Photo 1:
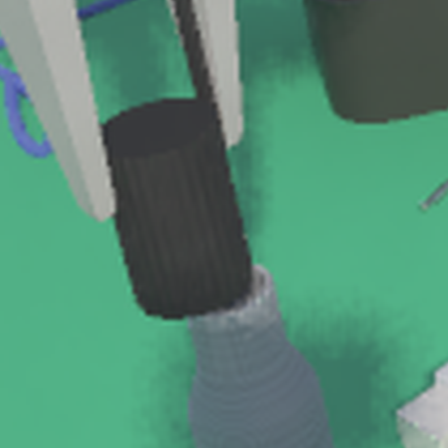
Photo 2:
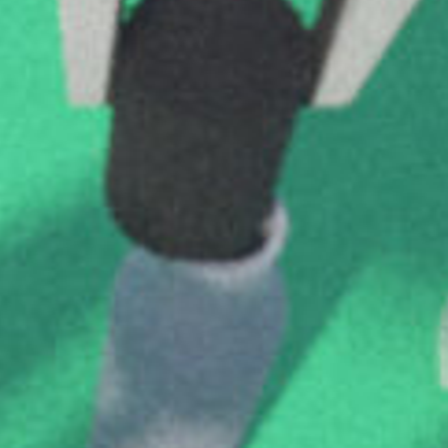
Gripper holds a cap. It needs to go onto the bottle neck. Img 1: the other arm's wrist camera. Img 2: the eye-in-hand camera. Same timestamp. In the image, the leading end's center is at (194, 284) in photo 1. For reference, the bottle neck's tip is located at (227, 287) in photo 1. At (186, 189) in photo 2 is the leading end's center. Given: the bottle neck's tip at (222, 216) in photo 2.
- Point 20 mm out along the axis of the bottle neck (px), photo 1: (202, 185)
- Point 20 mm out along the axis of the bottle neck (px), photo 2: (246, 128)
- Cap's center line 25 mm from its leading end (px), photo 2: (211, 71)
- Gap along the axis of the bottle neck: 3 mm
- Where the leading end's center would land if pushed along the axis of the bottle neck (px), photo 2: (184, 200)
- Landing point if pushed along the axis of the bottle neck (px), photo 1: (198, 297)

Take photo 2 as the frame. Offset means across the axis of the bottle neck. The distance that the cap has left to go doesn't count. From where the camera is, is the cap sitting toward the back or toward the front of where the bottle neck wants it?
back

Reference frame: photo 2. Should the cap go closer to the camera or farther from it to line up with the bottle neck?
Closer

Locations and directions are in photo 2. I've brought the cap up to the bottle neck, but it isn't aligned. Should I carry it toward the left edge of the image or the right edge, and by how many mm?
The right edge, 5 mm

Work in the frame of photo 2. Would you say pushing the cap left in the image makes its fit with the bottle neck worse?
Yes
